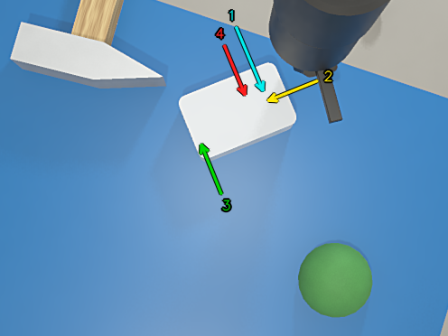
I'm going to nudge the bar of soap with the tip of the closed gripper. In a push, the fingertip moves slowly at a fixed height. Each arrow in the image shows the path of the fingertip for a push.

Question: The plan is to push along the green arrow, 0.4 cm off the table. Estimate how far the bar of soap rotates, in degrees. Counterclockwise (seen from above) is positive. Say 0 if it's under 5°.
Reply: -23
